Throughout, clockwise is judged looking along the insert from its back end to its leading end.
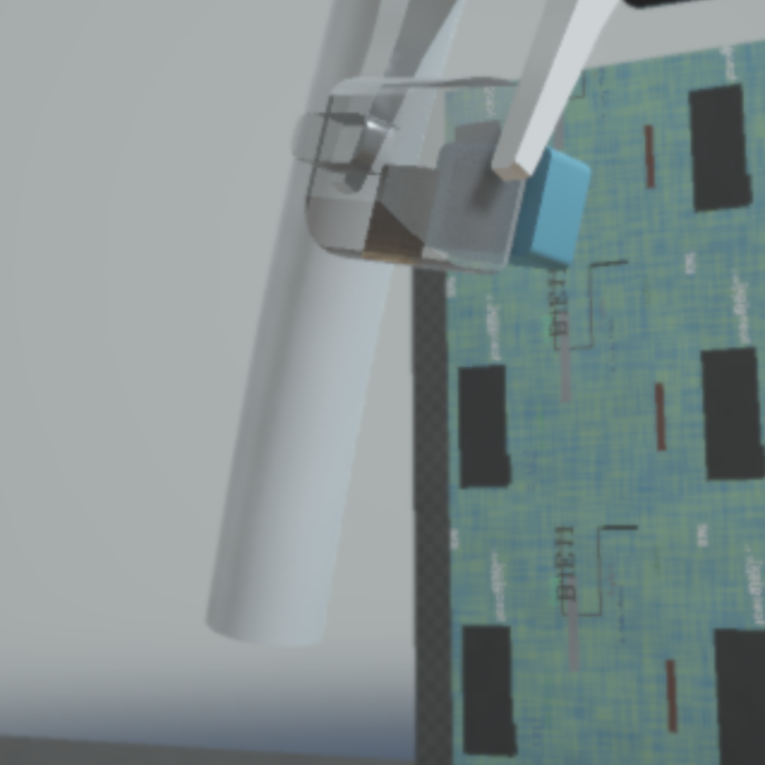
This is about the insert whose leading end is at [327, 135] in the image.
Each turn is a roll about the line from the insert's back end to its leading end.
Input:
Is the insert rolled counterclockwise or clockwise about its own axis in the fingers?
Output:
counterclockwise

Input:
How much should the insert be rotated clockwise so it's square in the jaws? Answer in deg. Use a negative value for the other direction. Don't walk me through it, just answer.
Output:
6
